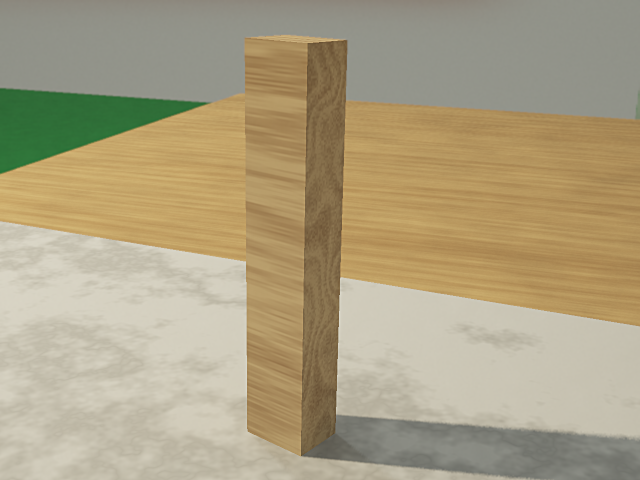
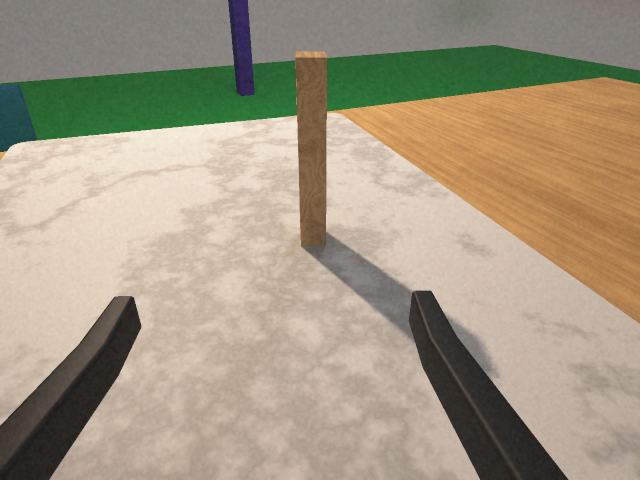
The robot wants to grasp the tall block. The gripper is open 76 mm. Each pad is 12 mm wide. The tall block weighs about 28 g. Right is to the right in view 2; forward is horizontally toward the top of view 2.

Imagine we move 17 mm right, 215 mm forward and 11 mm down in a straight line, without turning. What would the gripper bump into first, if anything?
Nothing
